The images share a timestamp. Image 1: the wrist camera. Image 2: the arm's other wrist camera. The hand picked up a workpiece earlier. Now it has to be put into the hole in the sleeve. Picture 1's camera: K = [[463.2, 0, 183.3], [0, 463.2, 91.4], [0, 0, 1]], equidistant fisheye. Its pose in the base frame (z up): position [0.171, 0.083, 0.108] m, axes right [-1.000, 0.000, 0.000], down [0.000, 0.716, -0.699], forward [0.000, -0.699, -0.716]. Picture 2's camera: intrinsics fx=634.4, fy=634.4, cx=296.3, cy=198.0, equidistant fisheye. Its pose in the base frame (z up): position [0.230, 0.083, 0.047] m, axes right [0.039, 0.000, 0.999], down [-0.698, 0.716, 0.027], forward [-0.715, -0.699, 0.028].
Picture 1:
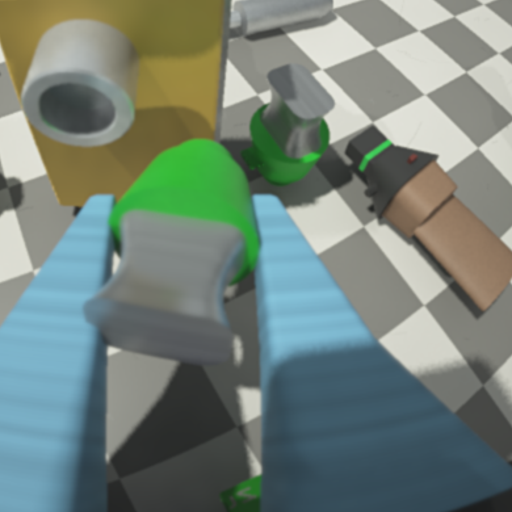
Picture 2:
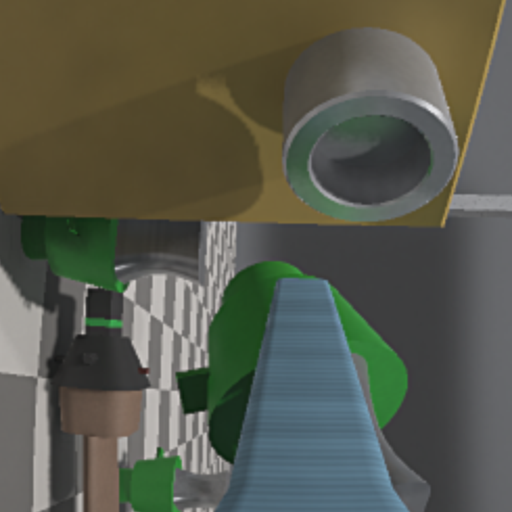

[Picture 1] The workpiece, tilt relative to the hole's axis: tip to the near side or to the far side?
far side
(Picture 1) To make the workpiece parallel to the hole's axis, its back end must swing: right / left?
right
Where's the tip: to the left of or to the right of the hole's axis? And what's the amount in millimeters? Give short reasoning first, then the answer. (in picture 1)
Tip at (203, 164), hole at (76, 112)
Gap along the axis ≈ 1.9 mm
Pushed straight in, it lands at (203, 154)
Its miss has a component of 130.0 px right
Scale that way ≈ 6.24 px/mm
Offset = 130.0 / 6.24 = 20.8 mm
Final answer: right, 20.8 mm
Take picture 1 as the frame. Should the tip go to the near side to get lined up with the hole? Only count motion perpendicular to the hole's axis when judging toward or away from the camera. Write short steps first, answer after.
Picture 1: tip at (203, 164), hole at (76, 112)
Picture 2: tip at (263, 293), hole at (371, 164)
Let g be the gap along the axis, d the offset away from picture 1's camera, and s the offset to the right in picture 1
s ≈ 20.8 mm
In picture 1 it looks 4.2 mm out along the axis: 0.76 g + 0.64 d - 0.12 s = 4.2
In picture 2 it looks -14.6 mm across the axis (right is positive): -0.95 d - 0.32 s = -14.6
Solving: g = 1.8 mm, d = 8.4 mm
Final answer: yes
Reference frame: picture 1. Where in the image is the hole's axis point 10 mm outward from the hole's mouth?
(65, 165)
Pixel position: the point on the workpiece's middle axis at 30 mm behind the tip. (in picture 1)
(162, 313)
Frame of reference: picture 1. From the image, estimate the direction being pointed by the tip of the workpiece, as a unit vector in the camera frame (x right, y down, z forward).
[0.19, -0.47, 0.86]
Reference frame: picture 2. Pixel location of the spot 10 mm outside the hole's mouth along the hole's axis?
(380, 240)
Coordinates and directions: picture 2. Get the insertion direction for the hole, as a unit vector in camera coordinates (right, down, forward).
[0.00, -0.72, 0.70]
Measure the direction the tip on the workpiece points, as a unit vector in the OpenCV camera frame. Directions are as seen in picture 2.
[-0.29, -0.55, 0.79]
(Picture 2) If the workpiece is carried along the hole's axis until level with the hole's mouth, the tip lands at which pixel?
(264, 281)
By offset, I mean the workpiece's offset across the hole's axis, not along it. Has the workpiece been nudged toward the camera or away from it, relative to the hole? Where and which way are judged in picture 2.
Away from it
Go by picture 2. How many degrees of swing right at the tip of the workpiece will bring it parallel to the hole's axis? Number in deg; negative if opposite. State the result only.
+17
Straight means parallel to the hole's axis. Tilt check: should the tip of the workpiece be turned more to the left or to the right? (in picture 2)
right
